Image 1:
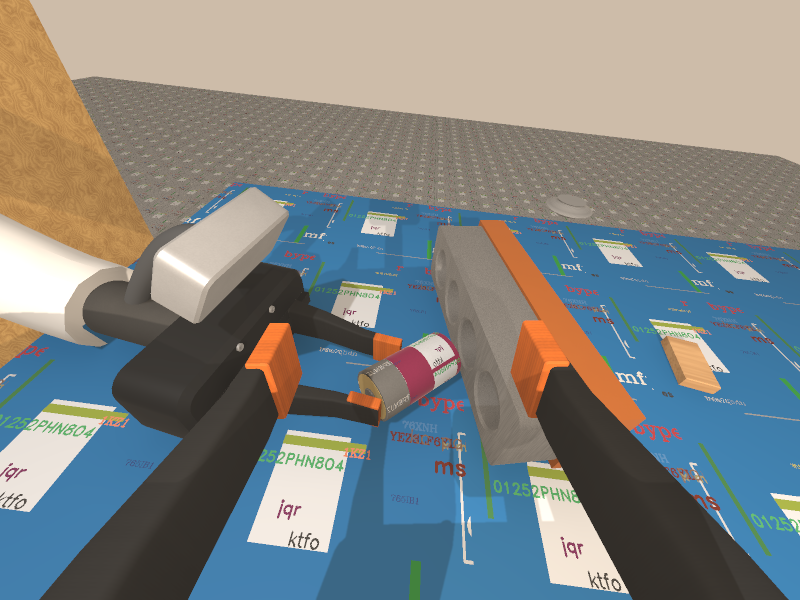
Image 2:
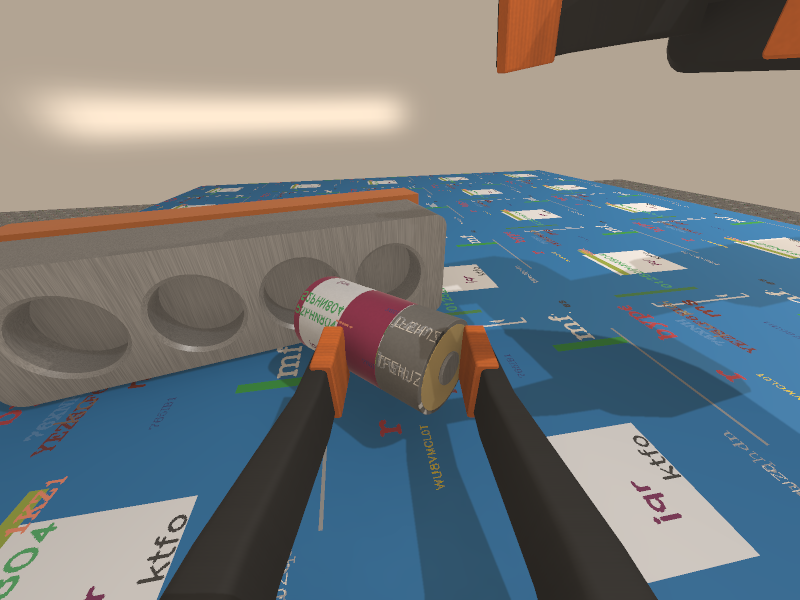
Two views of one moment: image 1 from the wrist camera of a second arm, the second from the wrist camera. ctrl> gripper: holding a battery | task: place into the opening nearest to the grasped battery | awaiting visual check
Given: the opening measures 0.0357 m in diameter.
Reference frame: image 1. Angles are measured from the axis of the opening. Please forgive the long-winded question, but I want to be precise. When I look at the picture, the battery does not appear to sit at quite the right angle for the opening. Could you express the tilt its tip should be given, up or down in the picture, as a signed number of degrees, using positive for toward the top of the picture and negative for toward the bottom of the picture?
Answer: -23°
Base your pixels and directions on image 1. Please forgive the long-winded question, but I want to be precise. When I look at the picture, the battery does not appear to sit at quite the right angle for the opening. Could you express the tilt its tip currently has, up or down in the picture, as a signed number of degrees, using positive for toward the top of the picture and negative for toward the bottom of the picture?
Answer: +23°
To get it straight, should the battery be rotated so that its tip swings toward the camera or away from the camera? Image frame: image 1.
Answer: Toward the camera
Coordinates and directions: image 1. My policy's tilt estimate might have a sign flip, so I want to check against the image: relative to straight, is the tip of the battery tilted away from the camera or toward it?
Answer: The tip is tilted away from the camera.
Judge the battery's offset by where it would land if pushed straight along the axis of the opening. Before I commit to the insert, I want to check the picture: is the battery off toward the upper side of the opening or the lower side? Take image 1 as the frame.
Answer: It's off toward the lower side in the picture.
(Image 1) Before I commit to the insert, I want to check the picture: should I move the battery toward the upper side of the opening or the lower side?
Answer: Move it toward the upper side in the picture.
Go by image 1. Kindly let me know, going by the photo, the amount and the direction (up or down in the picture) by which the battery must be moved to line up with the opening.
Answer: Up, 6.4 mm
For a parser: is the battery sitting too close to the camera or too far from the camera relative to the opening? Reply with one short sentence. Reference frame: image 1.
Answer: It is too close to the camera.
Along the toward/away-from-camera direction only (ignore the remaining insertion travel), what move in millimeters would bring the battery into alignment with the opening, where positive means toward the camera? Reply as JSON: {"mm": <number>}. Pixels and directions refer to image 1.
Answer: {"mm": -4.1}
